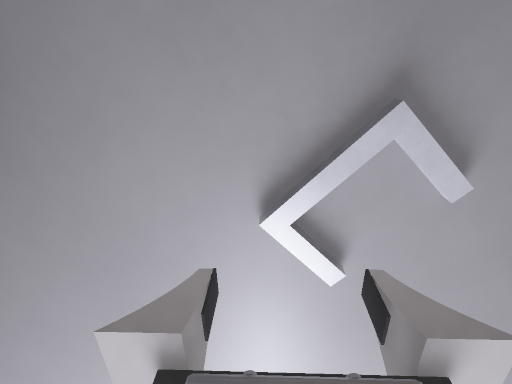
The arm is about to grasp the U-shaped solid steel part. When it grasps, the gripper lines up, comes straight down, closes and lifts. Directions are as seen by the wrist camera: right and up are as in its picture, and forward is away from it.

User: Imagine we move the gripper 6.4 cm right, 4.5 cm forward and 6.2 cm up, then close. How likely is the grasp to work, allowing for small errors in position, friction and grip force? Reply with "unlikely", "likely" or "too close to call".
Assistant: unlikely

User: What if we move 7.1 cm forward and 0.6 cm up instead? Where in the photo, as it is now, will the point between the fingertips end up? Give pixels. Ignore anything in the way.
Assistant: (278, 244)

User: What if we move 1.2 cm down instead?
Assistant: (289, 304)
